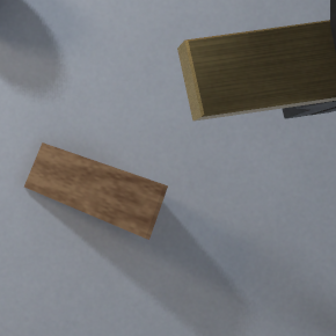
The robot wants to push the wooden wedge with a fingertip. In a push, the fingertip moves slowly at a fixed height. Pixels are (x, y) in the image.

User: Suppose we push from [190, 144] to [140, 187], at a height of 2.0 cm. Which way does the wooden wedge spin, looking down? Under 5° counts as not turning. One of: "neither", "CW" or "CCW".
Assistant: CW
